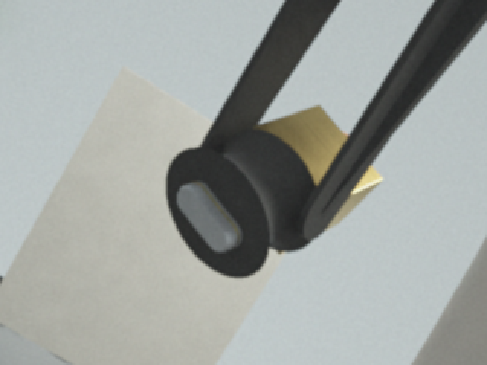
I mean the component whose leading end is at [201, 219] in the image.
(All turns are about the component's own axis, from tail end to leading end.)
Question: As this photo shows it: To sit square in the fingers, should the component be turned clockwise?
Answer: no

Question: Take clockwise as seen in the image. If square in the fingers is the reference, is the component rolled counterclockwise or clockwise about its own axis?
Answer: clockwise

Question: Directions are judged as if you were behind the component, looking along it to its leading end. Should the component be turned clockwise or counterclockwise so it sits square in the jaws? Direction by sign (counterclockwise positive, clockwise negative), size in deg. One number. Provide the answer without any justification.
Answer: -23

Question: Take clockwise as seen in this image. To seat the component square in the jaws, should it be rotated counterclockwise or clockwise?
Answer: counterclockwise
